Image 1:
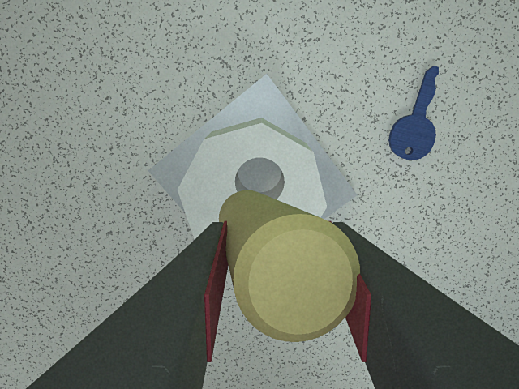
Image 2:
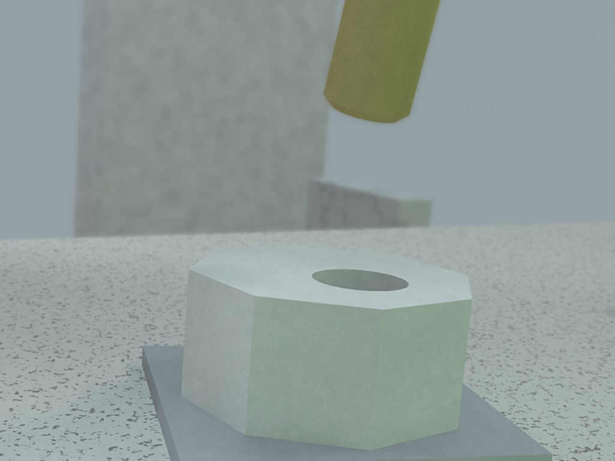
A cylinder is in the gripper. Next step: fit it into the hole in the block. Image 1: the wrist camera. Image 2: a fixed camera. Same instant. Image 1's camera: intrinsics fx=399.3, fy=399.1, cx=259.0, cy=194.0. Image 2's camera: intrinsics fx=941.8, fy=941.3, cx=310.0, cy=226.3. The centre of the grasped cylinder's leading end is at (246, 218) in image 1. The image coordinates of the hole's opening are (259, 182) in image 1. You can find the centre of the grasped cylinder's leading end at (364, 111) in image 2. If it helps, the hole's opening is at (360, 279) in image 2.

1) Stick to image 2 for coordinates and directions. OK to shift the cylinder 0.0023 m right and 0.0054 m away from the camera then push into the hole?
Not yet. That move goes the wrong way. Tilt the cylinder's back end 9° left and 11° away from the camera, pivoting on its tip. Shift the cylinder 0.0023 m right and 0.0054 m toward the camera. Then slide it straight in.
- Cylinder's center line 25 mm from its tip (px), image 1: (255, 228)
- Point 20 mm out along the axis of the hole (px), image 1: (259, 194)
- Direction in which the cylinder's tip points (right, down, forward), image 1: [-0.13, -0.06, 0.99]
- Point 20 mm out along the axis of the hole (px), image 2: (368, 188)
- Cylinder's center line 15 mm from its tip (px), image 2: (381, 44)
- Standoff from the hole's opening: 0.0360 m
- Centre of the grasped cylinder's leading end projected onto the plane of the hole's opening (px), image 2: (350, 273)
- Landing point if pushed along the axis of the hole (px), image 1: (249, 191)
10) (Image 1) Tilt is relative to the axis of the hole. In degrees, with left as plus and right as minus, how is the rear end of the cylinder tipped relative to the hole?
-7°
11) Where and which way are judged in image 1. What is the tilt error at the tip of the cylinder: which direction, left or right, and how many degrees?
Left, 7°
